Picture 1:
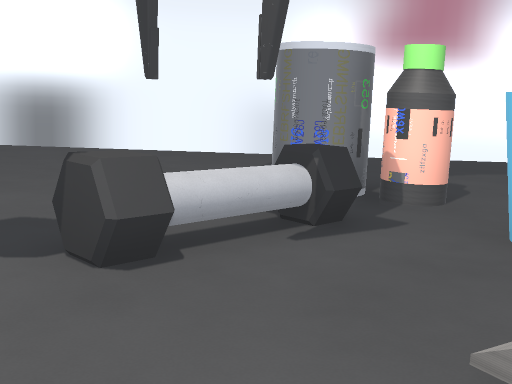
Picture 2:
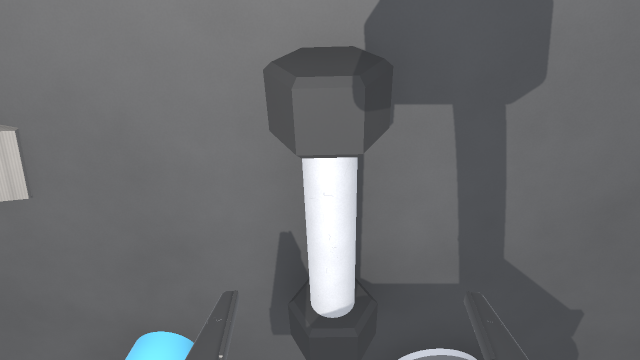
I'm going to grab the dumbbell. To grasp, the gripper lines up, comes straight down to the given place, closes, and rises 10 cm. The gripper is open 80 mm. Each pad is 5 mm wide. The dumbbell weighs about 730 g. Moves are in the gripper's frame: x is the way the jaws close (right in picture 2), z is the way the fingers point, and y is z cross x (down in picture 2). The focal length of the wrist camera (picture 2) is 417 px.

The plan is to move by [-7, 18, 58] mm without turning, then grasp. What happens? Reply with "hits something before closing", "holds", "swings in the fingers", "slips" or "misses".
holds

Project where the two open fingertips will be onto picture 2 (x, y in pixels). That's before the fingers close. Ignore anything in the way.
[249, 230] and [410, 230]
